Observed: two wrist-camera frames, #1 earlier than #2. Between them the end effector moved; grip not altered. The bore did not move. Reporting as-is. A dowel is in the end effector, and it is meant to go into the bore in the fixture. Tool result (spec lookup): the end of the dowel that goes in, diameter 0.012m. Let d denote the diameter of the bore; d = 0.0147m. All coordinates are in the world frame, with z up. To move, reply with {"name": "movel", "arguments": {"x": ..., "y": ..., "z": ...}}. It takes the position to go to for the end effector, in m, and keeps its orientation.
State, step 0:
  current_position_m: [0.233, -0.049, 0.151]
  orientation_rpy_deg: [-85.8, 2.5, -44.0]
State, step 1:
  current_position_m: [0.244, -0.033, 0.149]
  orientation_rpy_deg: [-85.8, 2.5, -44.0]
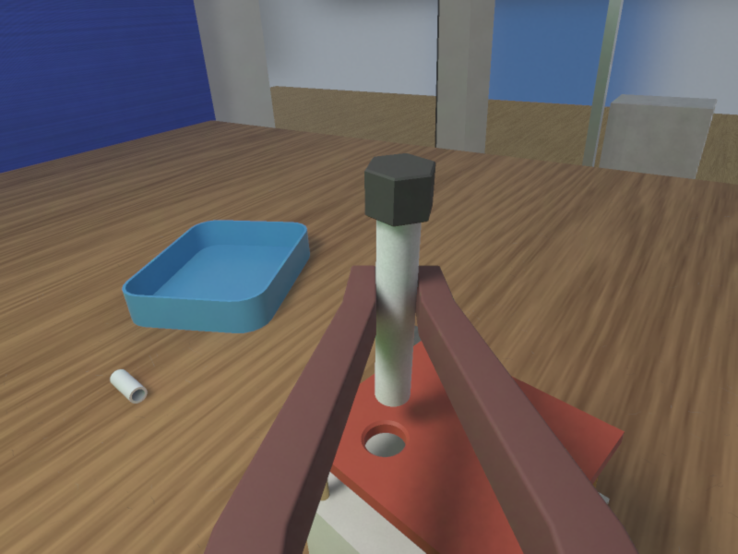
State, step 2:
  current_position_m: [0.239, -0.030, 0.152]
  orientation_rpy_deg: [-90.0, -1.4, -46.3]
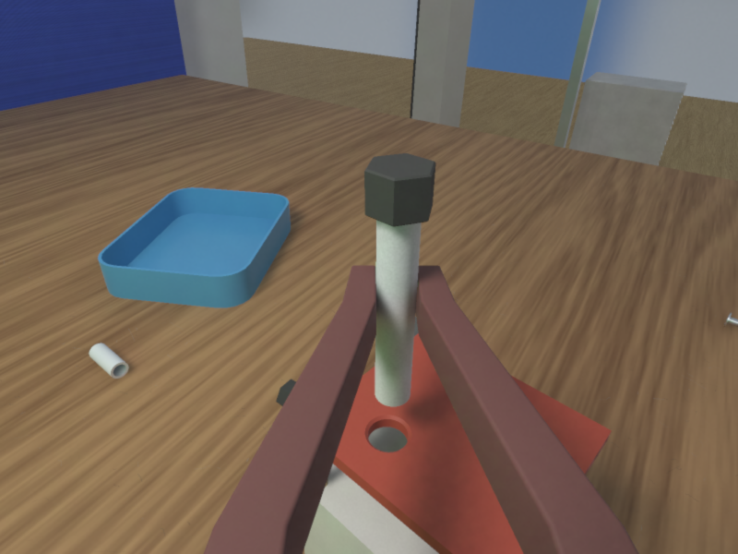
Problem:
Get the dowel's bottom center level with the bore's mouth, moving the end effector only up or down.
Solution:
{"name": "movel", "arguments": {"x": 0.239, "y": -0.030, "z": 0.133}}

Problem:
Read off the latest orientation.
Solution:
[-90.0, -1.4, -46.3]

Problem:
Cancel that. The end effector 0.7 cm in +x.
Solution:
{"name": "movel", "arguments": {"x": 0.246, "y": -0.030, "z": 0.152}}

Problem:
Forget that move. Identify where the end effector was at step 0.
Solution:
[0.233, -0.049, 0.151]
